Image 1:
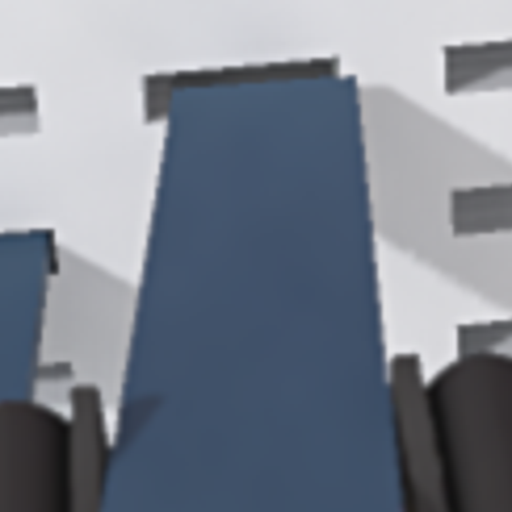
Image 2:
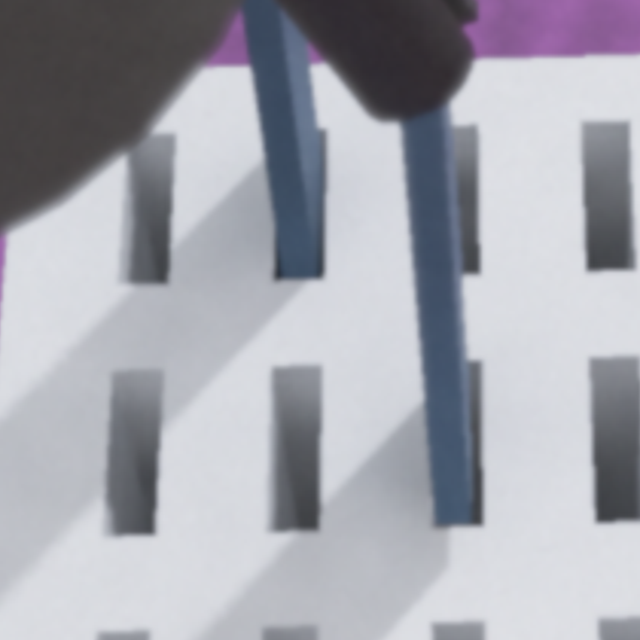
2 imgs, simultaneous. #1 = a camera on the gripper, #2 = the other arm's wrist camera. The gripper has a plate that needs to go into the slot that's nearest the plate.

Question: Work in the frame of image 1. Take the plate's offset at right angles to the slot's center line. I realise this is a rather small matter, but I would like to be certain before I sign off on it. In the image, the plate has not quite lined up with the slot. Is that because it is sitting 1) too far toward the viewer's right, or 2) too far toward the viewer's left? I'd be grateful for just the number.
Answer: 1
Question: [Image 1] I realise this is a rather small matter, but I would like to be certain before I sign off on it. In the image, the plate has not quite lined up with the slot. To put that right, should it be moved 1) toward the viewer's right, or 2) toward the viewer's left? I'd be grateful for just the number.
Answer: 2
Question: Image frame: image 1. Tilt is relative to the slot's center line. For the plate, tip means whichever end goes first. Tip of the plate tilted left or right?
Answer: Right
